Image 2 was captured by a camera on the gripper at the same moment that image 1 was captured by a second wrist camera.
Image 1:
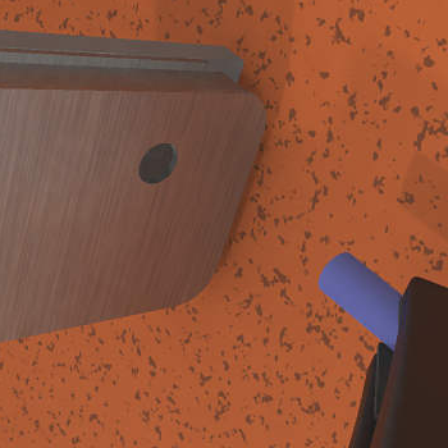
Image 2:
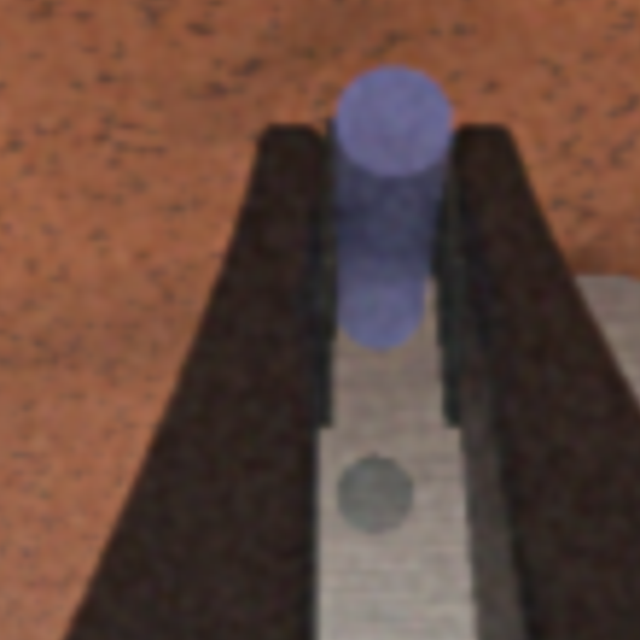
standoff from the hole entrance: 43 mm
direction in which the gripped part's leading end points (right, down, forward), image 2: [0.00, 0.35, 0.94]
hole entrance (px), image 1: (158, 163)
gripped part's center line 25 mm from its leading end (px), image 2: (385, 226)
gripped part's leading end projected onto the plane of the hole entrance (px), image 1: (200, 160)
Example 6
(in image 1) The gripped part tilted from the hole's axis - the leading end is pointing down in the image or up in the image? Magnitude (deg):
0 degrees
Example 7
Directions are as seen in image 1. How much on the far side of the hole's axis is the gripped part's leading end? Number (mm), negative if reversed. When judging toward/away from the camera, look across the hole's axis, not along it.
9
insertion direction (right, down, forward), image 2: [0.00, 0.35, 0.94]
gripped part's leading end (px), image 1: (335, 272)
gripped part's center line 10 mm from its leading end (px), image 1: (371, 300)
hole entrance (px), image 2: (375, 494)
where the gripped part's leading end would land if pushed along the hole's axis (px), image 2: (371, 405)
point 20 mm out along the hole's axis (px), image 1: (219, 215)
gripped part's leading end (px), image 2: (379, 305)
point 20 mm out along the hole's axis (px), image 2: (378, 459)
